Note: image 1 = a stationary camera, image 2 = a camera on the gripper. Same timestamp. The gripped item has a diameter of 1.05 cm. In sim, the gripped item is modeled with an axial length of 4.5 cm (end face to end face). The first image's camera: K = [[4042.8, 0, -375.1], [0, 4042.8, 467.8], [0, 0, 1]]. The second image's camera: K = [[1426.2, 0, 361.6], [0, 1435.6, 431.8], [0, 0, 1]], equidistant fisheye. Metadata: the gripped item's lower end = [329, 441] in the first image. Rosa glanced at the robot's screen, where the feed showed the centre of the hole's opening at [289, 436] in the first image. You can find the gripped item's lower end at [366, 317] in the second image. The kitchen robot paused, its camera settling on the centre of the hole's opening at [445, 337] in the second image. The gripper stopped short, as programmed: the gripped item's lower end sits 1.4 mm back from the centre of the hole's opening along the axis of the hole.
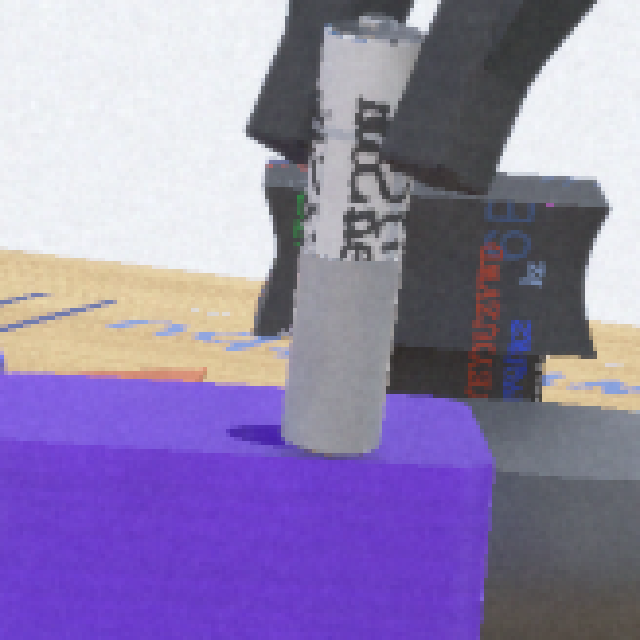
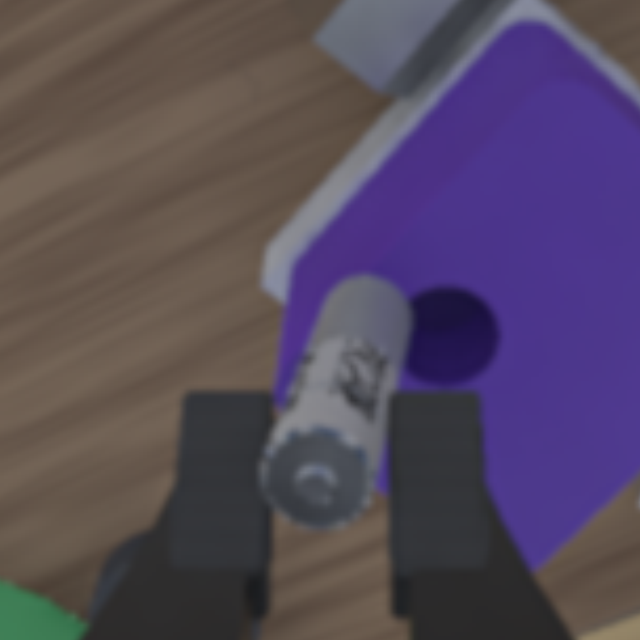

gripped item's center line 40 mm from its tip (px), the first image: [372, 67]
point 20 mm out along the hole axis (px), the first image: [302, 251]
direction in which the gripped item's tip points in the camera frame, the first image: [-0.06, 0.95, 0.31]
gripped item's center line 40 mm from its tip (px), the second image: [322, 462]
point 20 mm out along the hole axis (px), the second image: [455, 411]
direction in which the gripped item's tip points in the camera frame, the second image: [0.11, -0.41, 0.91]
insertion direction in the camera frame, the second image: [0.00, -0.46, 0.89]
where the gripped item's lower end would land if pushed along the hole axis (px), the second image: [366, 312]
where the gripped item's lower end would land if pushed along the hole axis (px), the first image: [328, 454]

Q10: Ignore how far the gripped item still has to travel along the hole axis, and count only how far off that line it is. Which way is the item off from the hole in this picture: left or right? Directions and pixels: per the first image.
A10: right

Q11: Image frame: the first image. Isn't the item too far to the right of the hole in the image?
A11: Yes

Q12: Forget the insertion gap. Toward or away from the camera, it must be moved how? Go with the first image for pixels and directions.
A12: Away from the camera

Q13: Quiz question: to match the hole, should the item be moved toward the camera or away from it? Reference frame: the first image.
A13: Away from it

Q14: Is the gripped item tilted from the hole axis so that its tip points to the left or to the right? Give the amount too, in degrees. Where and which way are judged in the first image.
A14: left, 2 deg

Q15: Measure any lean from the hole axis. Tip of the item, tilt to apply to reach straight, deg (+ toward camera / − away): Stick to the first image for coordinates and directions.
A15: 6°

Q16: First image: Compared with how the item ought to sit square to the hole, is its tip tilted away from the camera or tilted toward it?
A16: Away from the camera

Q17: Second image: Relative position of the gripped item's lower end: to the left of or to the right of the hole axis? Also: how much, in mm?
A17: left, 9.2 mm

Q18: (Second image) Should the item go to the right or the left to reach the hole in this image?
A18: The right

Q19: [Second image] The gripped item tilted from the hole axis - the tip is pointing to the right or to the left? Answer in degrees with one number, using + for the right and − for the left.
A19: 6

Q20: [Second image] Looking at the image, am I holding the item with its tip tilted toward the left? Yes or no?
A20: No
